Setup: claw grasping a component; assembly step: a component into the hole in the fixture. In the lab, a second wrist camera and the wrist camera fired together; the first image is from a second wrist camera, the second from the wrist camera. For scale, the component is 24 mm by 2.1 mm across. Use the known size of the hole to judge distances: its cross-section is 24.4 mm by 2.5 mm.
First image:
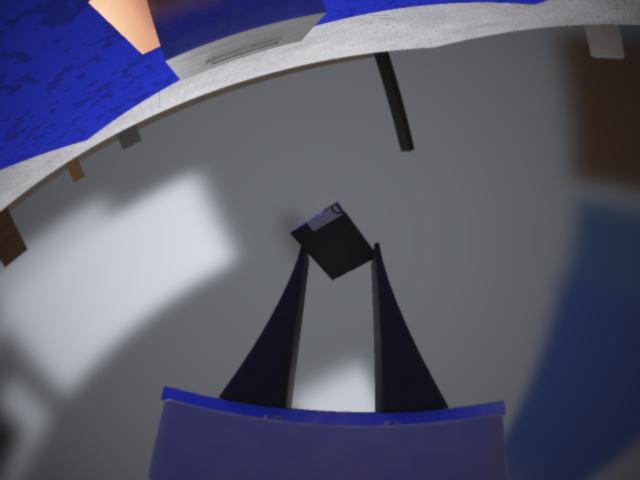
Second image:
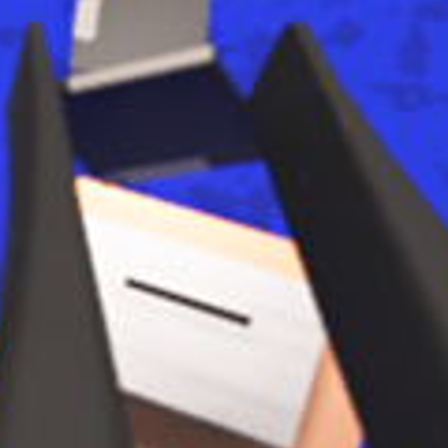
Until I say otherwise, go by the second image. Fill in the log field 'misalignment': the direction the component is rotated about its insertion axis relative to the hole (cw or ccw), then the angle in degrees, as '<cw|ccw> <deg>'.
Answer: ccw 23
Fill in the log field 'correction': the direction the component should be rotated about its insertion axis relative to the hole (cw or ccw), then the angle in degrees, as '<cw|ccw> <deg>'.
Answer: cw 23
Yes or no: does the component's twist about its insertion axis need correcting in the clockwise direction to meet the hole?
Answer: Yes
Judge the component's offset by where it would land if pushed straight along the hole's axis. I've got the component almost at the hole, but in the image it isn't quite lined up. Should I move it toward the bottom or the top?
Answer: bottom
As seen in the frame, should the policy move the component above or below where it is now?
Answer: Below
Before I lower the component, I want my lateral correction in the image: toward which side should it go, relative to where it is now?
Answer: The right.
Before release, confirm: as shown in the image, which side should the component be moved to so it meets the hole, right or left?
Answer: Right
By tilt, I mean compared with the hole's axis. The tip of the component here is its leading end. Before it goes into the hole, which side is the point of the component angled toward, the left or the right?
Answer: It's angled toward the right.
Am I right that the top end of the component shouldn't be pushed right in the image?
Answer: No
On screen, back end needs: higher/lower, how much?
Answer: Lower, 6°
